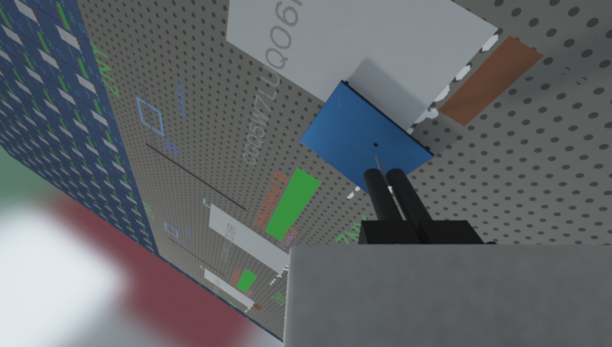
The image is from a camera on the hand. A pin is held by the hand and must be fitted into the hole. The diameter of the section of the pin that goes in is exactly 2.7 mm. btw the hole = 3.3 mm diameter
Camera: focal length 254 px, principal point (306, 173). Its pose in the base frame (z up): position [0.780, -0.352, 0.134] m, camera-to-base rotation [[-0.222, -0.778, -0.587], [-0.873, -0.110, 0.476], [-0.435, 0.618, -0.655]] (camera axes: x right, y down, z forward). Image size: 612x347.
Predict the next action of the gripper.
Tilt the pin's rear end 25 degrees left and 5 degrees away from the camera, pivoting on its tip. Move the pin 2.6 mm left and 1.4 mm away from the camera. Then push it straight in.

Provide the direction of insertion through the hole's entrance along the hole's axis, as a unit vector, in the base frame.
[0.00, 0.00, -1.00]

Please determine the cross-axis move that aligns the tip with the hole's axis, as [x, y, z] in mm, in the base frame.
[-0.2, 2.9, 0.0]

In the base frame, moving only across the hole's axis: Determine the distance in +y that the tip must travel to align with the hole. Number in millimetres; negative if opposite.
+2.9

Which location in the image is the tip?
(376, 153)

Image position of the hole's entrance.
(375, 144)

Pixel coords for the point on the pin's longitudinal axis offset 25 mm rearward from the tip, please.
(384, 177)

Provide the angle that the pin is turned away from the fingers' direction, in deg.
10 degrees

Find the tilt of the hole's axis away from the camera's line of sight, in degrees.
36 degrees

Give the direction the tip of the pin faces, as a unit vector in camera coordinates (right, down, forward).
[0.00, -0.67, 0.74]

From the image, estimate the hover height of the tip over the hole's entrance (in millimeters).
10.7 mm

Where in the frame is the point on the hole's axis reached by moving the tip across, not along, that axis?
(371, 153)

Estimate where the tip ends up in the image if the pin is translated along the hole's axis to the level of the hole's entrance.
(379, 144)

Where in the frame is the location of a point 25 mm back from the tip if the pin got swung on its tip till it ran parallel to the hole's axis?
(366, 175)
